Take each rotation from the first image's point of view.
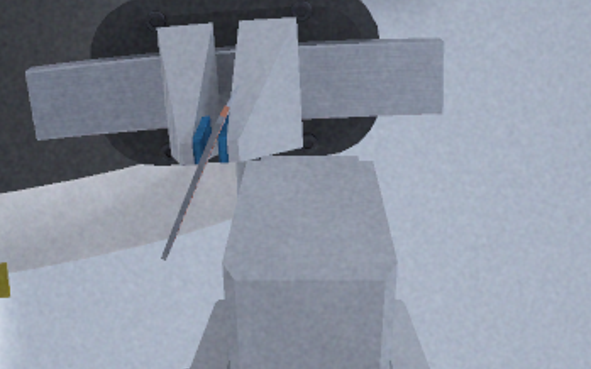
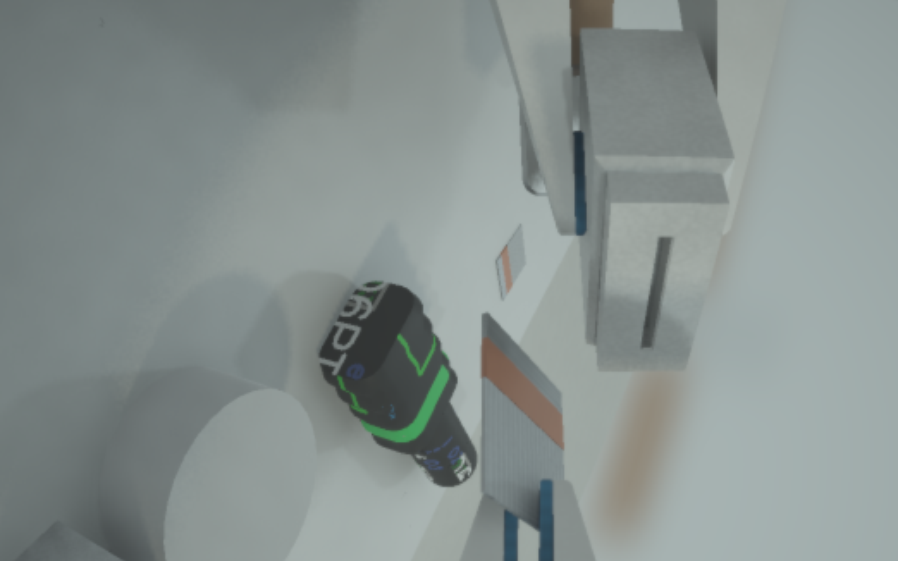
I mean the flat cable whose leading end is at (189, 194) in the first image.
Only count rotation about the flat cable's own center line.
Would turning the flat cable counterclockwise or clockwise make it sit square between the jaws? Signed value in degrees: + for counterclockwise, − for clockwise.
27
